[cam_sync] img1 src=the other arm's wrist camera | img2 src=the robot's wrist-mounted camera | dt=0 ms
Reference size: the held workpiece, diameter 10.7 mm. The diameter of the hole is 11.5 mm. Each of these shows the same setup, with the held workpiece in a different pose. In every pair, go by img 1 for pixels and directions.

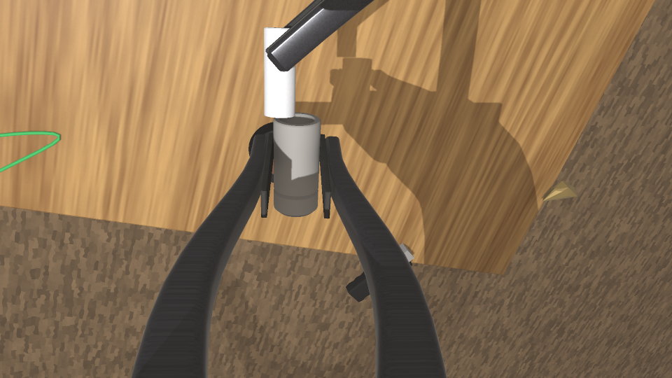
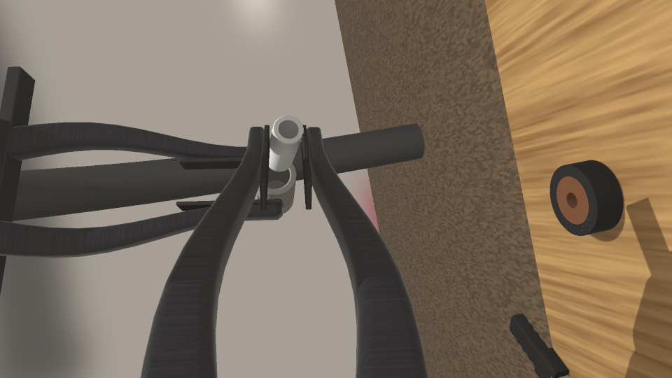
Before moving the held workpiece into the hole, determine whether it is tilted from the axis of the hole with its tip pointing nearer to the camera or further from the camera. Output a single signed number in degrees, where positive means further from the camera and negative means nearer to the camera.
-6

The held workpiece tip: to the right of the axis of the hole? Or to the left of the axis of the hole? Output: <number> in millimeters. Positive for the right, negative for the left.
-6

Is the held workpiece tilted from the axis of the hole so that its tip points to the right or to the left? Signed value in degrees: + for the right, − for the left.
0
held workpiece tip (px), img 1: (279, 115)
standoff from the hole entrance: 1 mm

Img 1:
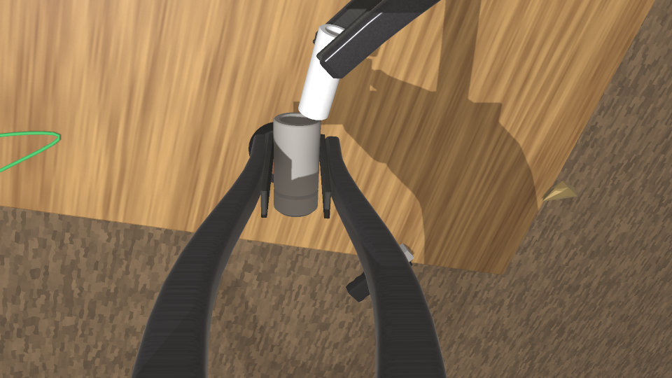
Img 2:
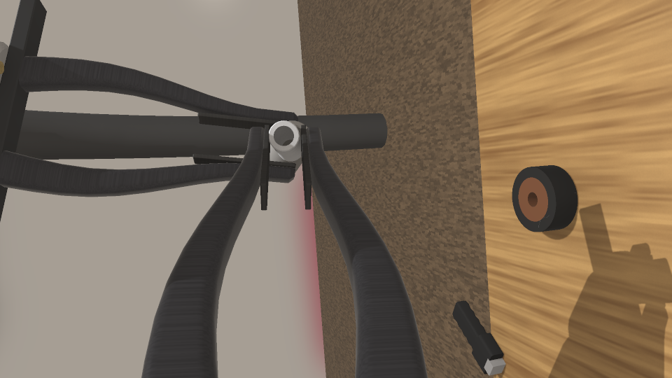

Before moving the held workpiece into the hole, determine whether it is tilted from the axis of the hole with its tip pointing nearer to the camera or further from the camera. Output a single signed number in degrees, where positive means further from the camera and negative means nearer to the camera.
14

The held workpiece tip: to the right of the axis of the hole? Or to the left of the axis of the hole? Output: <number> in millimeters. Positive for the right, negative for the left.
5

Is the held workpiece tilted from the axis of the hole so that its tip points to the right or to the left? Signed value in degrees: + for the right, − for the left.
-12
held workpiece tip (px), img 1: (313, 111)
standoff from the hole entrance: 3 mm
